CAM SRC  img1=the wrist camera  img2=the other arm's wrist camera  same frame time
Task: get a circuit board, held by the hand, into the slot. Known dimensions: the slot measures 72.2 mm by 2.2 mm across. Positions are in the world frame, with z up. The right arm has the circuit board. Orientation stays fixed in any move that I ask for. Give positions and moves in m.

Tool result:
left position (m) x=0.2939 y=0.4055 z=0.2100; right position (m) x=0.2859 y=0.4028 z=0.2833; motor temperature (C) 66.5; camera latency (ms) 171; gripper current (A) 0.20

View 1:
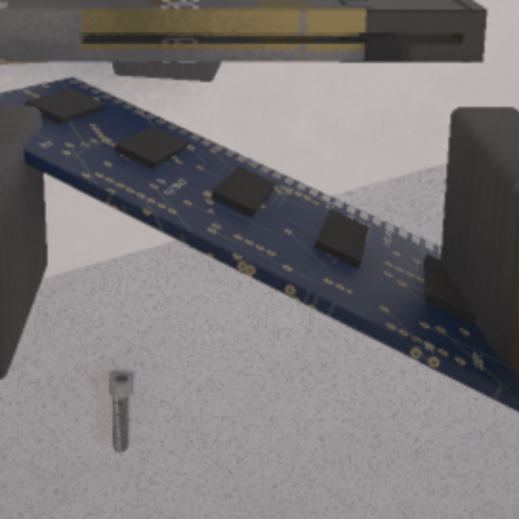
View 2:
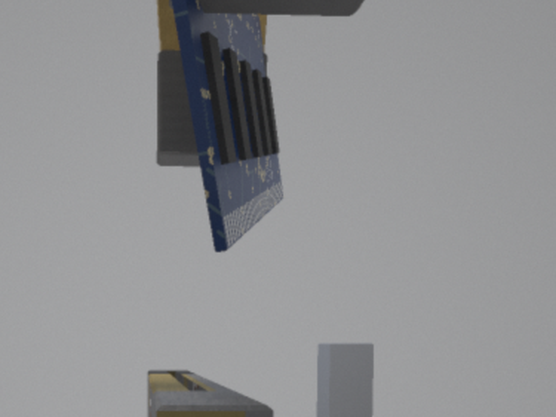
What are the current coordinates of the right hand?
x=0.2859 y=0.4028 z=0.2833
